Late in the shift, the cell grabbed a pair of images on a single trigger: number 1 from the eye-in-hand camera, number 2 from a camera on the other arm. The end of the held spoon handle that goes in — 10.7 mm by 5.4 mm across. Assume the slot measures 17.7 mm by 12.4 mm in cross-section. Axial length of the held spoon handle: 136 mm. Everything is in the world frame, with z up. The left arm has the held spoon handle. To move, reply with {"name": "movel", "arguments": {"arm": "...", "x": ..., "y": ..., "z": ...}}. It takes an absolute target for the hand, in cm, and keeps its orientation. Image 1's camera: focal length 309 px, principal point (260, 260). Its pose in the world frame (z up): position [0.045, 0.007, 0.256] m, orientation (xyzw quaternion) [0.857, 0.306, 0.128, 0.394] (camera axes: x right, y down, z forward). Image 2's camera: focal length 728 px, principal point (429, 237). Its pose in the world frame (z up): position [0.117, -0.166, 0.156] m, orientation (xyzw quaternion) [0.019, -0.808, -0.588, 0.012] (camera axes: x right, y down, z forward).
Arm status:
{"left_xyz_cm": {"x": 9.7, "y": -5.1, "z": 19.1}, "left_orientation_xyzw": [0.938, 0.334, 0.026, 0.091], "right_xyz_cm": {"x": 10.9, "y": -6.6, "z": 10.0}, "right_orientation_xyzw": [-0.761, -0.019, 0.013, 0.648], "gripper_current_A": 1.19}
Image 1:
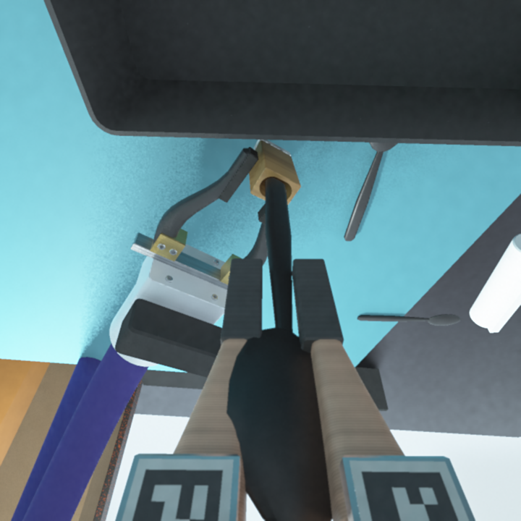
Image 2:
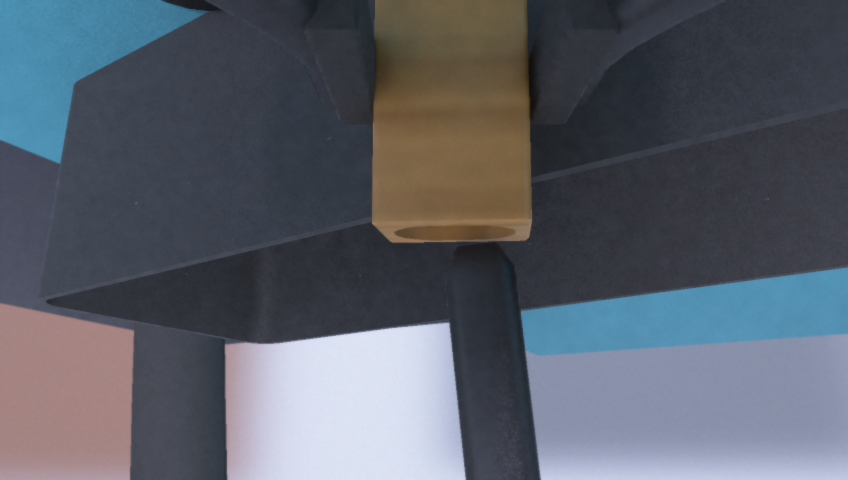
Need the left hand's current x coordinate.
9.7
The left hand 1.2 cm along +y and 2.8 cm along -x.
{"name": "movel", "arguments": {"arm": "left", "x": 6.9, "y": -3.9, "z": 19.1}}
